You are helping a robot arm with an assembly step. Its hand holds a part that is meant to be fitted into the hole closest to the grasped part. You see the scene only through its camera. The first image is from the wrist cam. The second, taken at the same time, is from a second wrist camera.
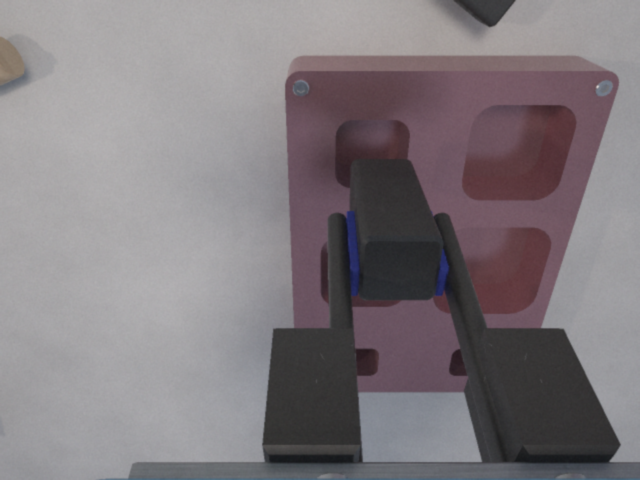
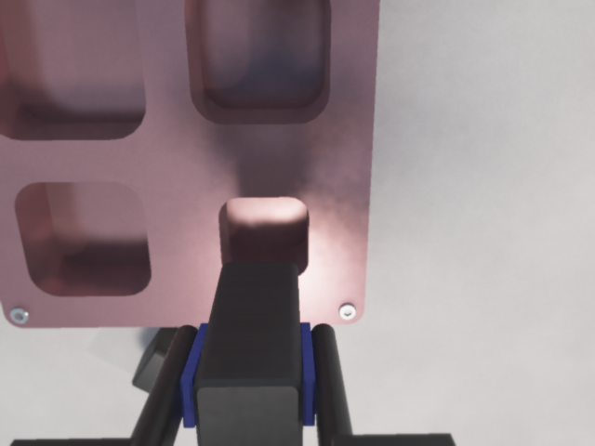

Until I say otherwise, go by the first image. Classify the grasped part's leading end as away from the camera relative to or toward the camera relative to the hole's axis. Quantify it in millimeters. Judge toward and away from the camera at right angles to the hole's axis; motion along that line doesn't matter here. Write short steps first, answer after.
The first image: tip at (379, 185), hole at (371, 155)
The second image: tip at (260, 293), hole at (264, 239)
Let g be the gap along the axis, d the offset away from the first image's camera, and s the offset to the right in the first image
s ≈ 0.4 mm
In the first image it looks 9.8 mm out along the axis: 0.39 g + 0.92 d = 9.8
In the second image it looks 13.5 mm out along the axis: 0.41 g - 0.85 d + 0.34 s = 13.5
Solving: g = 29.1 mm, d = -1.7 mm
Answer: toward, 1.7 mm
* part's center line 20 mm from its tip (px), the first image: (387, 217)
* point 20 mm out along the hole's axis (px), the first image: (376, 178)
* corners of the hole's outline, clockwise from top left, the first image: (335, 119), (411, 119), (404, 188), (334, 188)
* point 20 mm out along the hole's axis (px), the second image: (261, 270)
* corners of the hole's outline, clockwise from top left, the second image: (217, 198), (309, 197), (309, 278), (222, 279)
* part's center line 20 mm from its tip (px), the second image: (256, 339)
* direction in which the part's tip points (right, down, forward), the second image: [-0.02, -0.39, 0.92]
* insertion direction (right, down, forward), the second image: [-0.01, -0.39, 0.92]
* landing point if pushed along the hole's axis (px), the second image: (265, 245)
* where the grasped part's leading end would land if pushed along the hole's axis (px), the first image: (371, 150)
